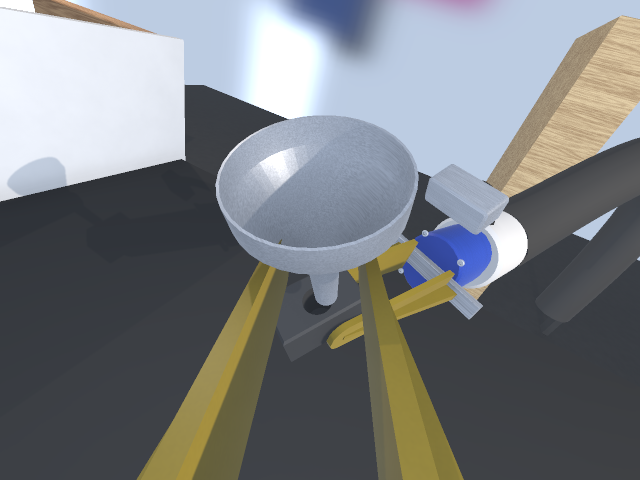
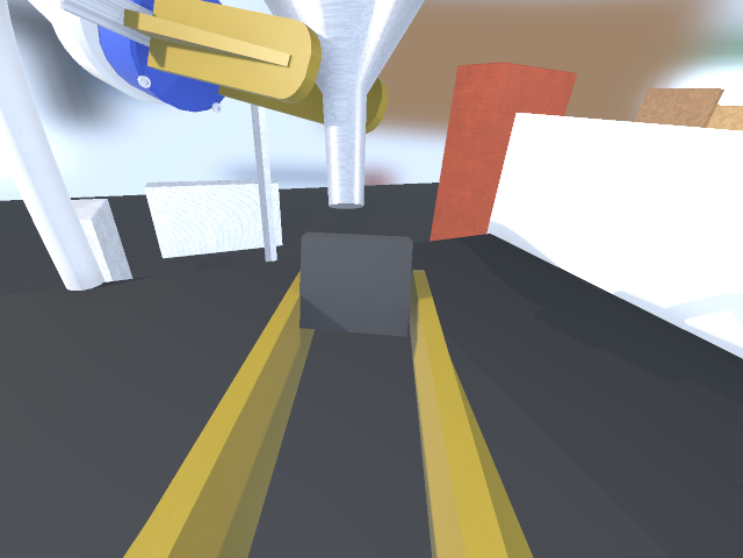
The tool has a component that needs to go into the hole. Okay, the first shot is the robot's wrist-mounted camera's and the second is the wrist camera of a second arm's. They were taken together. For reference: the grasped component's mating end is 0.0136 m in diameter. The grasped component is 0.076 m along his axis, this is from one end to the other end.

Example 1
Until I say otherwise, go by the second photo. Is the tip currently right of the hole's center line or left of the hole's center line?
left
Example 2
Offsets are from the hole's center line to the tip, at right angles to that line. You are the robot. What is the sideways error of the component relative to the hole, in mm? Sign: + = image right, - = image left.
-5.2 mm
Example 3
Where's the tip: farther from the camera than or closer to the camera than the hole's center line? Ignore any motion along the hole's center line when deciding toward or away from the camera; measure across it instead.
closer
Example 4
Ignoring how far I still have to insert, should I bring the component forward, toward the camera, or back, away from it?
I should bring it back.
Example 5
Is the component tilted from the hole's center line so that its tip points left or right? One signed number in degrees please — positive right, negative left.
3.6
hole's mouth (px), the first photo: (317, 300)
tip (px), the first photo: (326, 295)
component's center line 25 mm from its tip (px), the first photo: (323, 268)
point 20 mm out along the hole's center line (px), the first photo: (313, 279)
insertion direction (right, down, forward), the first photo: [0.09, 0.64, 0.76]
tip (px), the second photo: (346, 206)
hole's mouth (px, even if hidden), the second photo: (360, 238)
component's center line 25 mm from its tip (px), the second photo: (345, 124)
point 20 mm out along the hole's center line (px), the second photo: (364, 175)
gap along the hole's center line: 9.7 mm
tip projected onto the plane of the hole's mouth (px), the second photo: (344, 237)
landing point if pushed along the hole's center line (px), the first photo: (327, 304)
